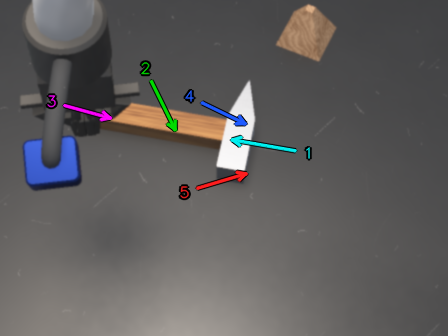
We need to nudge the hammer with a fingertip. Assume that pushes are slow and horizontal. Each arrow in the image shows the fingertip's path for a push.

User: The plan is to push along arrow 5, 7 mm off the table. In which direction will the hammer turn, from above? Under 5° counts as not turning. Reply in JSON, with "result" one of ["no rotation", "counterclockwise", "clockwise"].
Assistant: {"result": "counterclockwise"}
